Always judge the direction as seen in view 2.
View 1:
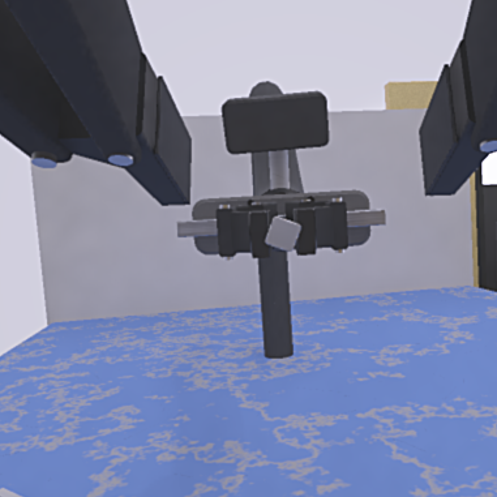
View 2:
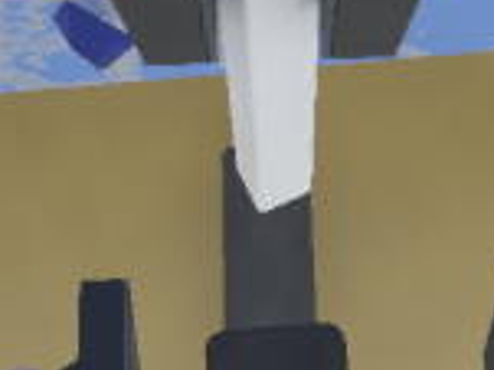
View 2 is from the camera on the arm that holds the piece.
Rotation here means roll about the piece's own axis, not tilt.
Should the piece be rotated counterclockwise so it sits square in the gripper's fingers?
no
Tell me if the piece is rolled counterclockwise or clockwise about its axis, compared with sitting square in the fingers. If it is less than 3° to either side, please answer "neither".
counterclockwise
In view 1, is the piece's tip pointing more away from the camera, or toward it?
toward
